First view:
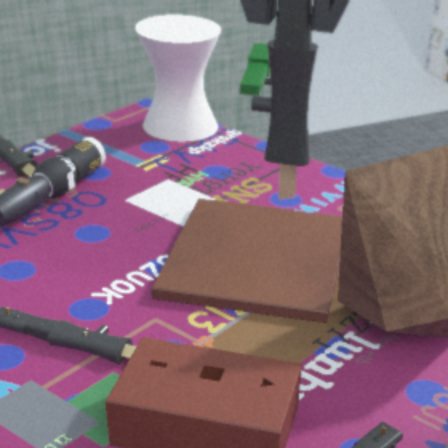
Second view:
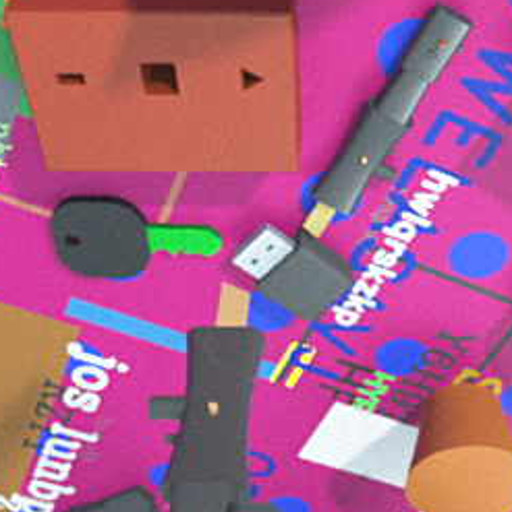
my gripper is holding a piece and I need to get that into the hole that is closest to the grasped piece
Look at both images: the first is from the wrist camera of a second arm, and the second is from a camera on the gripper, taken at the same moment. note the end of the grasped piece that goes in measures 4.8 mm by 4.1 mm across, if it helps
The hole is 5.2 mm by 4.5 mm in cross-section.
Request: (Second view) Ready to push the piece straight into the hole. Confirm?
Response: No. Tilt the piece's back end 2° toward the viewer, pivoting on its tip. Move the piece 2.2 mm to the left. Then guide it straight in.
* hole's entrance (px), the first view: (266, 382)
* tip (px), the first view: (285, 196)
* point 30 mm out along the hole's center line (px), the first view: (271, 302)
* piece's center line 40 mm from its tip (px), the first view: (293, 39)
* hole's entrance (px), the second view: (249, 79)
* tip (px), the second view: (232, 292)
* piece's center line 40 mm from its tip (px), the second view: (204, 502)
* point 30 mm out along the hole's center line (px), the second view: (237, 164)
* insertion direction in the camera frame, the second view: [0.01, -0.75, 0.67]
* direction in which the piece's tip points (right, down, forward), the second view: [0.02, -0.77, 0.64]
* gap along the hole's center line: 64.2 mm
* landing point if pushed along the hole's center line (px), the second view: (259, 82)
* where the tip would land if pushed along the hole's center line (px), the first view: (272, 385)
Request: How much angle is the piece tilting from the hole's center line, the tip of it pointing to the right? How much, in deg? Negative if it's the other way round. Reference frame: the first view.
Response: +1
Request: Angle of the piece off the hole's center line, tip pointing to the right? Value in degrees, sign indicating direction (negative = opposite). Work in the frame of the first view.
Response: +1
